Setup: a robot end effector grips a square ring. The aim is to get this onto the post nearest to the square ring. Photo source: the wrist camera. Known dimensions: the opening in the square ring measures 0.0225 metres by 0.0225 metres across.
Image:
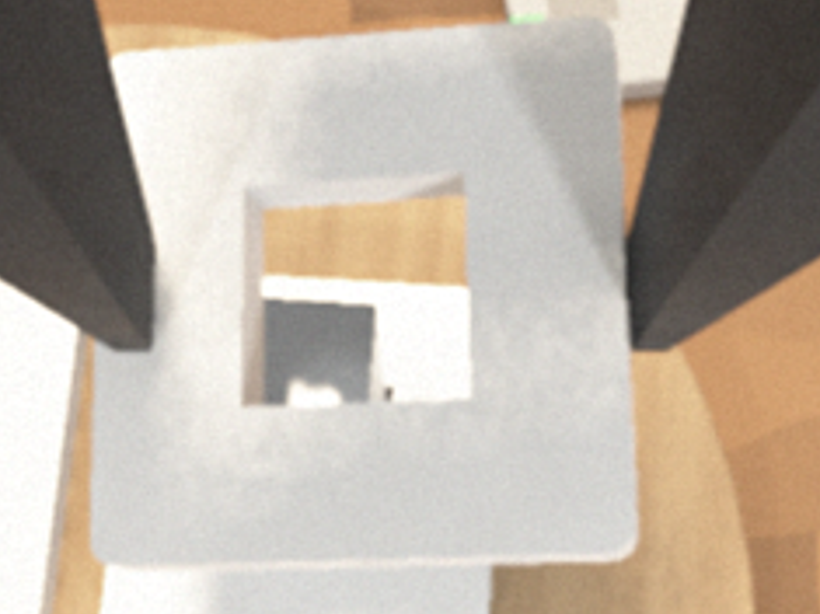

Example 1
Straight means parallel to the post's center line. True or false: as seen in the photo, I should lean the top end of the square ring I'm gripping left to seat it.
False
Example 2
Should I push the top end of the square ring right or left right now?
Right
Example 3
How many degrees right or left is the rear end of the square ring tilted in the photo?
10° left.
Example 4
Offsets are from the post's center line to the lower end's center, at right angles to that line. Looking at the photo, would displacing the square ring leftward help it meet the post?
Yes
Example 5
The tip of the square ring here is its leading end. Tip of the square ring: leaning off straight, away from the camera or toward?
Away
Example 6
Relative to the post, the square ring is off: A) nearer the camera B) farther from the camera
A
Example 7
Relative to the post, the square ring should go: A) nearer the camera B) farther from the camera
B
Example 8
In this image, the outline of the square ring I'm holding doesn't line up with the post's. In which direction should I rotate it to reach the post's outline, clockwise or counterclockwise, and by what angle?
Clockwise, 4°.
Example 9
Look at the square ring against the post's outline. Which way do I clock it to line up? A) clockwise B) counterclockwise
A
